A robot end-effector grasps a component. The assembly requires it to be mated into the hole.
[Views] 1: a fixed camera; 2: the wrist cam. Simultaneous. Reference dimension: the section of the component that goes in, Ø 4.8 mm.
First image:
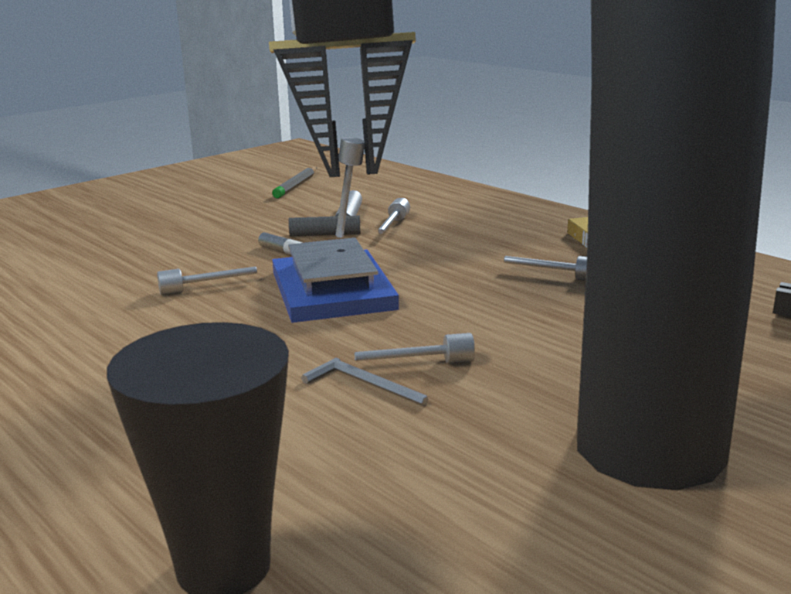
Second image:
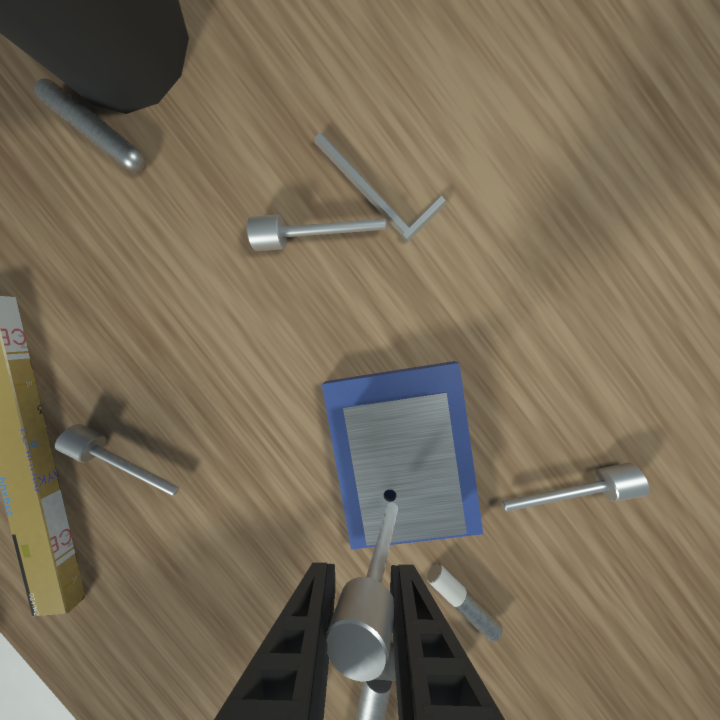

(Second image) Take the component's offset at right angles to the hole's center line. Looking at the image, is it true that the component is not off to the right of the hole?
No
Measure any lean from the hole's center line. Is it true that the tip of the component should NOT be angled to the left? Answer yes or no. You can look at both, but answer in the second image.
no
